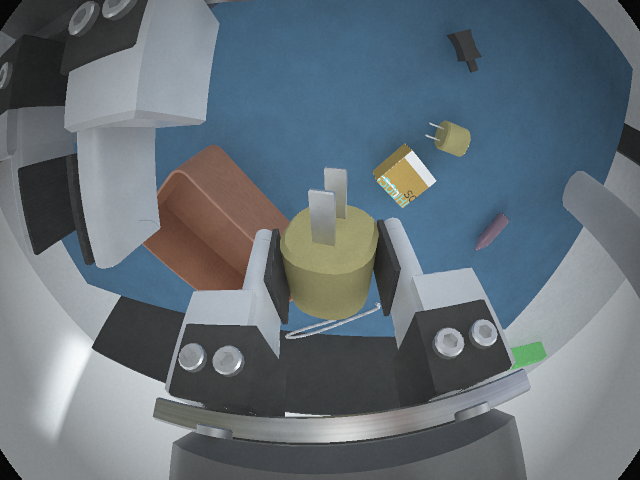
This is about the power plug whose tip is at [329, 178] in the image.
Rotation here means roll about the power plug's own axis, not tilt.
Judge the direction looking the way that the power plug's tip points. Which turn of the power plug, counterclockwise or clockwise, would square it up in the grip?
clockwise
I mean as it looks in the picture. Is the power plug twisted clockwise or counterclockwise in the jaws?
clockwise
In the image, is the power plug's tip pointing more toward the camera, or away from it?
toward
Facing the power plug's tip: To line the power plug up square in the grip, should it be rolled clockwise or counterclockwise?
counterclockwise
